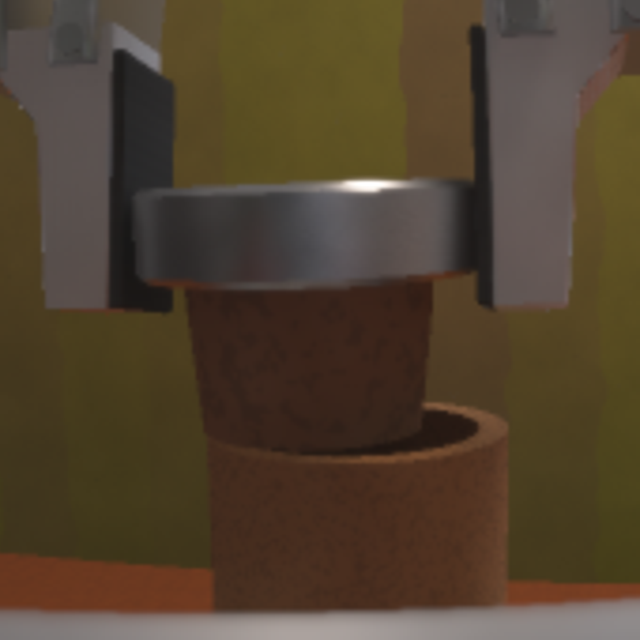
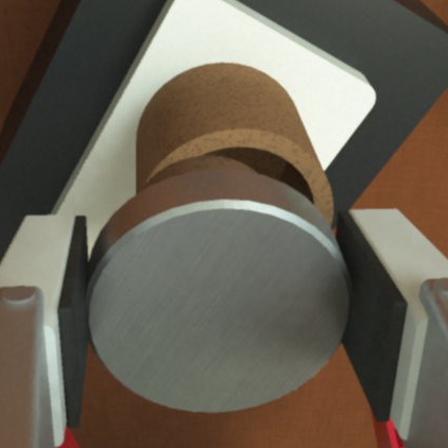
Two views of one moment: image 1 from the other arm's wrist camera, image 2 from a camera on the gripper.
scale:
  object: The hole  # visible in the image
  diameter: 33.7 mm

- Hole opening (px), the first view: (357, 428)
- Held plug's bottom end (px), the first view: (313, 426)
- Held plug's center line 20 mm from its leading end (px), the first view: (309, 282)
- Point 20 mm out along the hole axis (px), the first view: (354, 282)
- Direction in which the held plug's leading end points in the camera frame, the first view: [0.04, 1.00, 0.06]
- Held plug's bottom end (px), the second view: (204, 220)
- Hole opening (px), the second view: (234, 220)
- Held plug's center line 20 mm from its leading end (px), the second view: (212, 275)
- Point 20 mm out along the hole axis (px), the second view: (245, 275)
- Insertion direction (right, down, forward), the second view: [-0.01, -0.58, 0.82]
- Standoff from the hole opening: 0.2 mm
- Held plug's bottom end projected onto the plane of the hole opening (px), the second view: (204, 220)
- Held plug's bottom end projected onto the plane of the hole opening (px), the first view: (313, 427)
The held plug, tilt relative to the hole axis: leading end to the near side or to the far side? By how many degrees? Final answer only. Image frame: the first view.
0.0 deg
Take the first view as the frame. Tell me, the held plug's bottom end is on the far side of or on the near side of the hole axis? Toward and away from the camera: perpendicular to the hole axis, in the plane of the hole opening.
Far side
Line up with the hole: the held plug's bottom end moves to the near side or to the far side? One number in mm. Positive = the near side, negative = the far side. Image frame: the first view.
1.3
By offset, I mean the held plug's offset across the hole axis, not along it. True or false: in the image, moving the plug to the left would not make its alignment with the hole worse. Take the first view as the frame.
False
